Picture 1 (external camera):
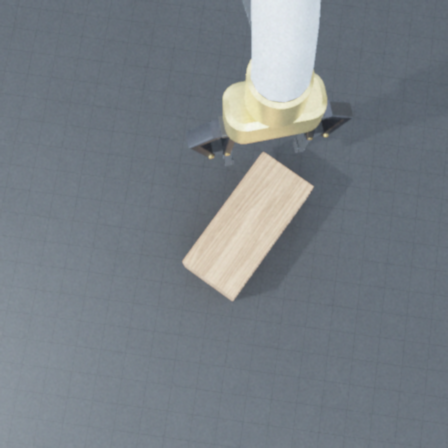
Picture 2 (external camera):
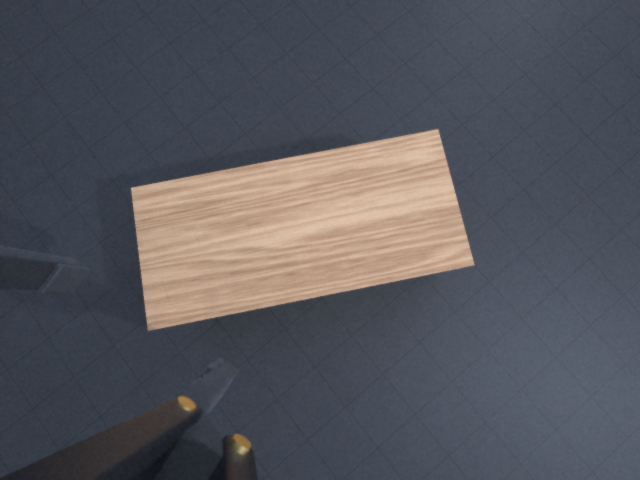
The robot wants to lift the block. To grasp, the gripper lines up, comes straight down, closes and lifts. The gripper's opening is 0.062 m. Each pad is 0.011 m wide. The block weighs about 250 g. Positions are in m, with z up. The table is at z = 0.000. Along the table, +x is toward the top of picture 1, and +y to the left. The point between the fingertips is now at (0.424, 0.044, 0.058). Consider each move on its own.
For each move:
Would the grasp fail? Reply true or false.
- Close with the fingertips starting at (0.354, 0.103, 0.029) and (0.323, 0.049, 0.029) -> true
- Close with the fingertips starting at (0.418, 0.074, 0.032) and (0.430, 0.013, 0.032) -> true
